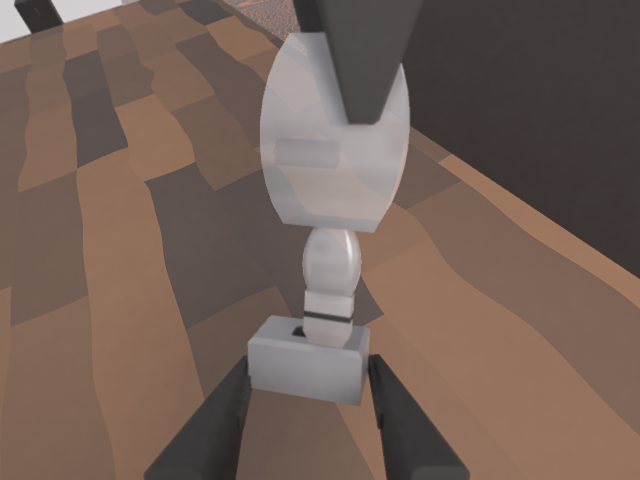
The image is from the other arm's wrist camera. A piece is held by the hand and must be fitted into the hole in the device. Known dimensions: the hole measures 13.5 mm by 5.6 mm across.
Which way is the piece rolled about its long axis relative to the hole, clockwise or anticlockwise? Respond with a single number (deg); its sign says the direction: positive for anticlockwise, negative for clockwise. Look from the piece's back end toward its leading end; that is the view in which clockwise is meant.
-1
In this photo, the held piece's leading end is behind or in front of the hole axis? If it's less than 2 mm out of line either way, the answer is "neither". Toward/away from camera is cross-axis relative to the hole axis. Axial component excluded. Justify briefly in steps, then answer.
Leading end at [326, 342], hole at [317, 333]
Gap along the axis ≈ 2.3 mm
Pushed straight in, it lands at [326, 350]
Its miss has a component of 17.0 px toward the viewer
Scale that way ≈ 1.75 px/mm
Offset = 17.0 / 1.75 = 9.7 mm
=> In front
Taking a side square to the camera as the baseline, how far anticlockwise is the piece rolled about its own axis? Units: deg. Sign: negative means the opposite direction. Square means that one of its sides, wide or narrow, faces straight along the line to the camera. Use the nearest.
-12
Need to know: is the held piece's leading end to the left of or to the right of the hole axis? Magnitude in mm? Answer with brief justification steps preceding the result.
Leading end at [326, 342], hole at [317, 333]
Gap along the axis ≈ 2.3 mm
Pushed straight in, it lands at [326, 350]
Its miss has a component of 9.8 px to the right
Scale that way ≈ 3.54 px/mm
Offset = 9.8 / 3.54 = 2.8 mm
=> Right, 2.8 mm
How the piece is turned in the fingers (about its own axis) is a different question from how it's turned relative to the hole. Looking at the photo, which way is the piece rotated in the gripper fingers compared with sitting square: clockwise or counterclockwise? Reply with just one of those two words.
clockwise
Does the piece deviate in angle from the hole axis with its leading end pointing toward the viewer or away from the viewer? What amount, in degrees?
Toward, 1°
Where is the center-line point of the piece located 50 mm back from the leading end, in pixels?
[338, 154]
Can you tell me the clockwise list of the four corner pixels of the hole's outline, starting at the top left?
[297, 326], [341, 332], [337, 341], [292, 334]
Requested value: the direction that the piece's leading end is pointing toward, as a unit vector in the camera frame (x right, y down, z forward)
[-0.05, 0.97, 0.23]
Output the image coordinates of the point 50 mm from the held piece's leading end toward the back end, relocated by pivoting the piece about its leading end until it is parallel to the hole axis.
[330, 154]
